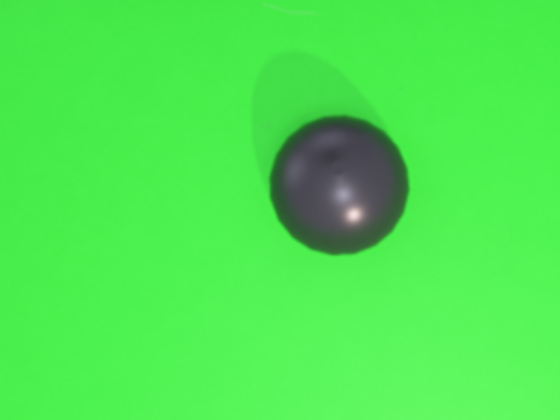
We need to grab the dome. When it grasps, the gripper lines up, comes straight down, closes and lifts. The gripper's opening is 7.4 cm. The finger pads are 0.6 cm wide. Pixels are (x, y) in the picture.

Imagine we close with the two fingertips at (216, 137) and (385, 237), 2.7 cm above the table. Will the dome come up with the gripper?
No
